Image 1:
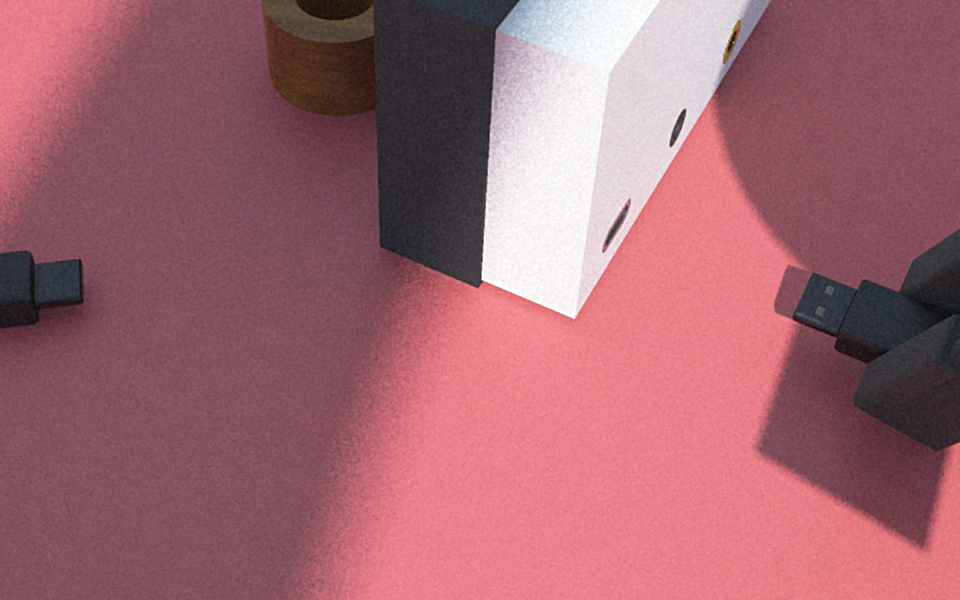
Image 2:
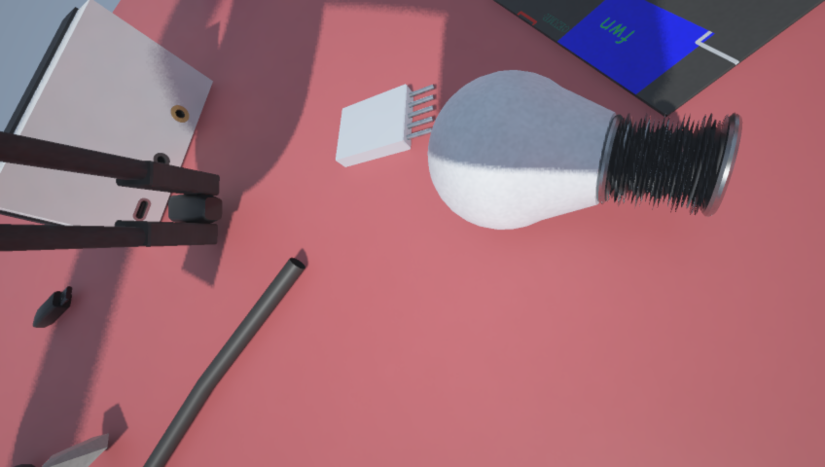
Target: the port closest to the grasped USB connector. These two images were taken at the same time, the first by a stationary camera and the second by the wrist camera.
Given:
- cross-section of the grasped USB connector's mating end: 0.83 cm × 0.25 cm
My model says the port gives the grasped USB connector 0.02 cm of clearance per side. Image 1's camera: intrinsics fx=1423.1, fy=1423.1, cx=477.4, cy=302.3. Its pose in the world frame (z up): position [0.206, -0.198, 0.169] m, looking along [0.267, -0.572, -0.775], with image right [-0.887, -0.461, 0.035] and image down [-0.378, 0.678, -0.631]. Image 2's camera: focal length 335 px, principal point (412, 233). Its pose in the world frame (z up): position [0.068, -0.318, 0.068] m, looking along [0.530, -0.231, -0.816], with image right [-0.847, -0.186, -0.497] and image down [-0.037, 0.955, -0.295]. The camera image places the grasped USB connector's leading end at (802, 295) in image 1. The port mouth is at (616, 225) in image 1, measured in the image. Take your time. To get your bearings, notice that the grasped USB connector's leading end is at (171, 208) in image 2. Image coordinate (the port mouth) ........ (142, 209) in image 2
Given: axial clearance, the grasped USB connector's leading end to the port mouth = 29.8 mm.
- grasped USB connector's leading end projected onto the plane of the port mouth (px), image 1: (617, 222)
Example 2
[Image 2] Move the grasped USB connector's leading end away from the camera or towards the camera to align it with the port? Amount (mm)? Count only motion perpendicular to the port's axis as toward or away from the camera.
away, 0.6 mm
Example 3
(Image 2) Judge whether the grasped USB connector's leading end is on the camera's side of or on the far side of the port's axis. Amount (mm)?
camera's side, 0.6 mm
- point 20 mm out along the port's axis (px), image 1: (739, 274)
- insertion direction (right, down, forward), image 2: [-0.85, -0.04, 0.53]
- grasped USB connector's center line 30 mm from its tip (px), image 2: (211, 208)
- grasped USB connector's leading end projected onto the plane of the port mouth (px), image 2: (140, 209)
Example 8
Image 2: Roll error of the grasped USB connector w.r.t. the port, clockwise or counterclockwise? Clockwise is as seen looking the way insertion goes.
counterclockwise
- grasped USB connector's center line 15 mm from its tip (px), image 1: (900, 335)
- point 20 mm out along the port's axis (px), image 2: (162, 209)
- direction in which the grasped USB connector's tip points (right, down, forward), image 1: [-0.89, -0.38, 0.27]
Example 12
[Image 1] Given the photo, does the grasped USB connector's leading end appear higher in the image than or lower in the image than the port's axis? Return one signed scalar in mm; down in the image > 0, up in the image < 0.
-0.5
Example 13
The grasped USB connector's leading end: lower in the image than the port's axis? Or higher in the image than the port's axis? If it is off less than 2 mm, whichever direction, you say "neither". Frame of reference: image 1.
neither
